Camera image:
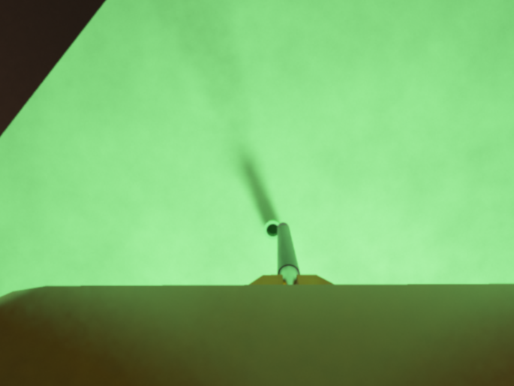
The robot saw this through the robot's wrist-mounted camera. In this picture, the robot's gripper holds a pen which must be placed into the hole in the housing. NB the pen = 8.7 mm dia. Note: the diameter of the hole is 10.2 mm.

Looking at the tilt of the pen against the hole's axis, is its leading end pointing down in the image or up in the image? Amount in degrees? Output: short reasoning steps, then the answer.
Leading end at (283, 228)
50 mm back along its center line: (284, 242)
If it were straight, that would be at (284, 233)
The difference has a component of 8.8 px down in the image
At about 1.77 px/mm, that's 8.8 / 1.77 = 5.0 mm
Its back end leans asin(5.0 / 50) = 6° that way, so its leading end points up in the image
=> up, 6 degrees
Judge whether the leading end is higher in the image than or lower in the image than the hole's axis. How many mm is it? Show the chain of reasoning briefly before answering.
Leading end at (283, 228), hole at (272, 230)
Gap along the axis ≈ 20.5 mm
Pushed straight in, it lands at (282, 226)
Its miss has a component of 3.7 px up in the image
Scale that way ≈ 1.27 px/mm
Offset = 3.7 / 1.27 = 2.9 mm
=> higher, 2.9 mm
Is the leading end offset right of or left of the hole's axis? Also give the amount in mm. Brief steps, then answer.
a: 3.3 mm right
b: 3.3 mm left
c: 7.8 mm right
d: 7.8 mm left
Leading end at (283, 228), hole at (272, 230)
Gap along the axis ≈ 20.5 mm
Pushed straight in, it lands at (282, 226)
Its miss has a component of 9.9 px right
Scale that way ≈ 1.27 px/mm
Offset = 9.9 / 1.27 = 7.8 mm
=> c
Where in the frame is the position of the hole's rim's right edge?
(279, 230)
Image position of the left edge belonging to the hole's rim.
(266, 230)
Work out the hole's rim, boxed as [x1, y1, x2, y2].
[266, 223, 279, 236]
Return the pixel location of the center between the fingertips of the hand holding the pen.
(289, 285)
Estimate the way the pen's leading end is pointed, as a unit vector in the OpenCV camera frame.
[0.03, -0.25, 0.97]
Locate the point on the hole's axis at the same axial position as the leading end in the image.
(272, 232)
